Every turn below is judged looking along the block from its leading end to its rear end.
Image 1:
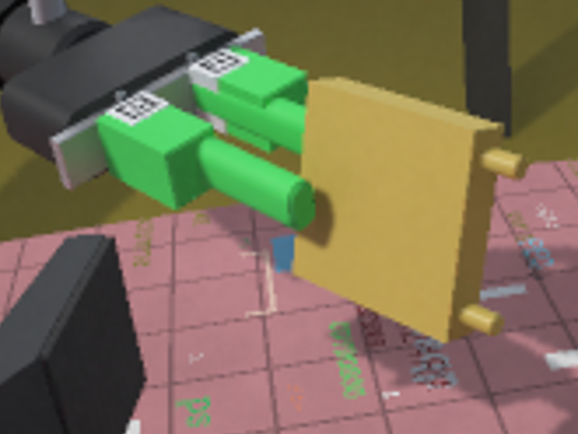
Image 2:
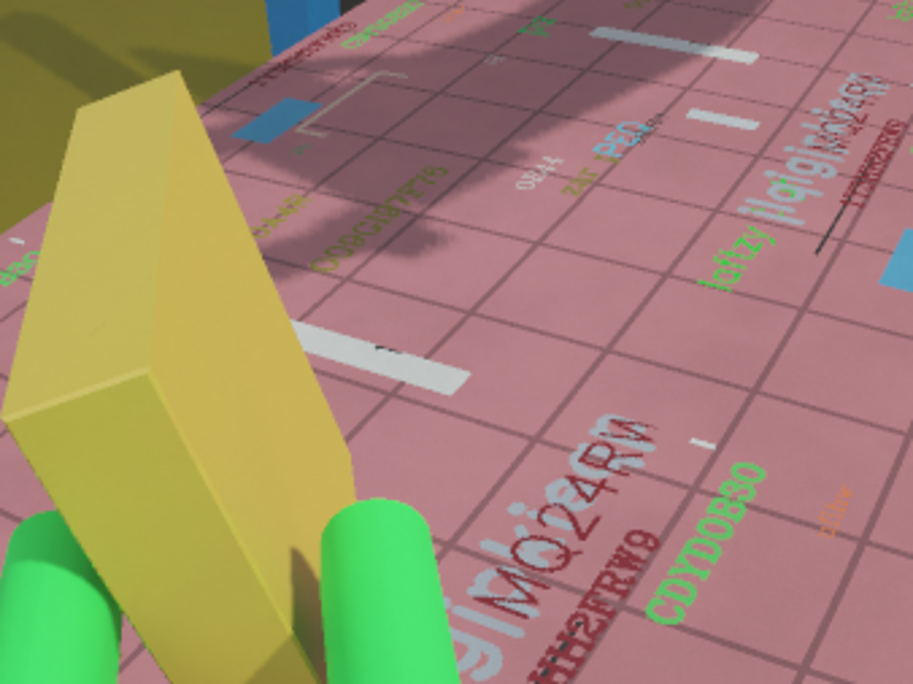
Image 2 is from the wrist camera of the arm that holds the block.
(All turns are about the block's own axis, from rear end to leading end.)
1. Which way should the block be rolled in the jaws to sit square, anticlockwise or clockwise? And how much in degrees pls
anticlockwise, 20°
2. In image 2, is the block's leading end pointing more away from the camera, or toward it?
away
